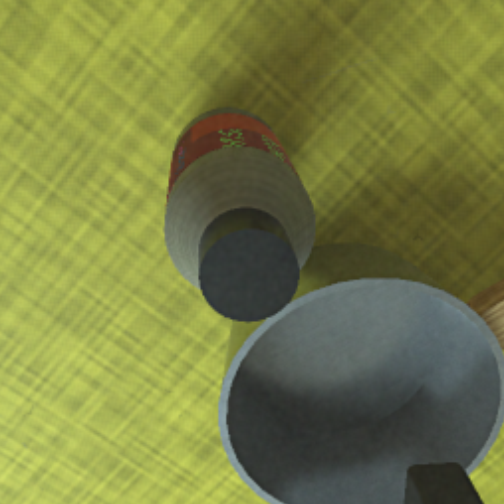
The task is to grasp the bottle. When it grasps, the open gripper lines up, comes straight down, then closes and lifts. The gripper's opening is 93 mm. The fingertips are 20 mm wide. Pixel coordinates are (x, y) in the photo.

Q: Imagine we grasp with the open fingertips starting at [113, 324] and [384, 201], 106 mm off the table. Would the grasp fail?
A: No.
